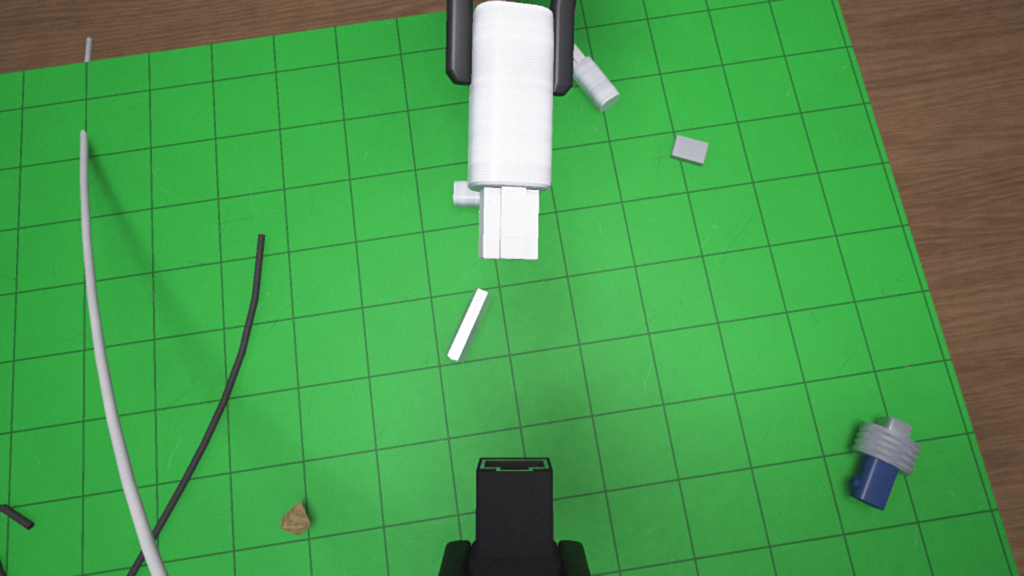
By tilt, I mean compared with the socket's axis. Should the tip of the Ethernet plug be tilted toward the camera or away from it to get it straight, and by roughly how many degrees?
Toward the camera, 6°

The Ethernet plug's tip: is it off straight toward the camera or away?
Away, by 6°.

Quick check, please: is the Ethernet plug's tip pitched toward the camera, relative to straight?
No

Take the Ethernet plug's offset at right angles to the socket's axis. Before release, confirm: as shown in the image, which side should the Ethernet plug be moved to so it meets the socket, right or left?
Right

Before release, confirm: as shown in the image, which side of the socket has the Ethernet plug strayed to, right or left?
Left
